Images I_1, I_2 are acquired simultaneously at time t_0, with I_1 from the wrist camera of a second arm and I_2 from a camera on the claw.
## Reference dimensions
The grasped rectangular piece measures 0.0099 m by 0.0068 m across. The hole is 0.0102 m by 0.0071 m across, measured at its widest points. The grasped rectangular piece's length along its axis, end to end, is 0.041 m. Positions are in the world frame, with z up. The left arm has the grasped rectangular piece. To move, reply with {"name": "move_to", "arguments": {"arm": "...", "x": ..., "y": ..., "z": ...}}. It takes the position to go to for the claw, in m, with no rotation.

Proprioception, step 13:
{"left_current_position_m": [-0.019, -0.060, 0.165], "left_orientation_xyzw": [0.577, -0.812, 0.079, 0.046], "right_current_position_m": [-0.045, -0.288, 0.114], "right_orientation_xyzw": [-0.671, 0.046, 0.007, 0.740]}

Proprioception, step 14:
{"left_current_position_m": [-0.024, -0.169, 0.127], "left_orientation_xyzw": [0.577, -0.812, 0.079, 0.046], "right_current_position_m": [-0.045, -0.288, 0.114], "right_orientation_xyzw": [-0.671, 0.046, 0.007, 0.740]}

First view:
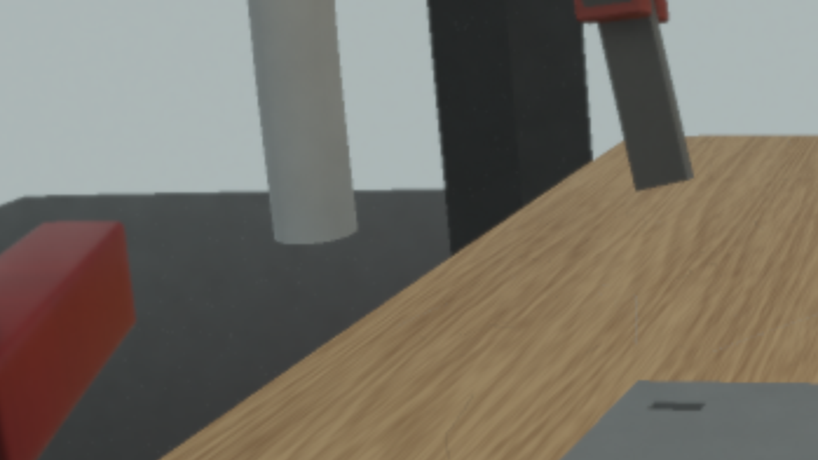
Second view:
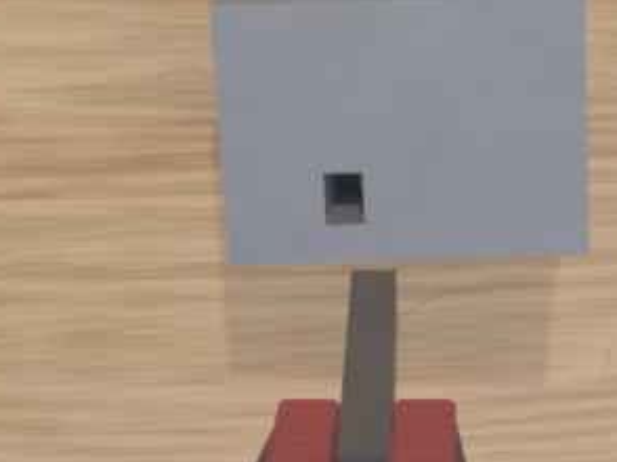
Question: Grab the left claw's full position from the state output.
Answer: [-0.024, -0.169, 0.127]
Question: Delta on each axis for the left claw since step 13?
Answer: [-0.005, -0.109, -0.038]
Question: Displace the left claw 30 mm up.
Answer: {"name": "move_to", "arguments": {"arm": "left", "x": -0.024, "y": -0.169, "z": 0.157}}
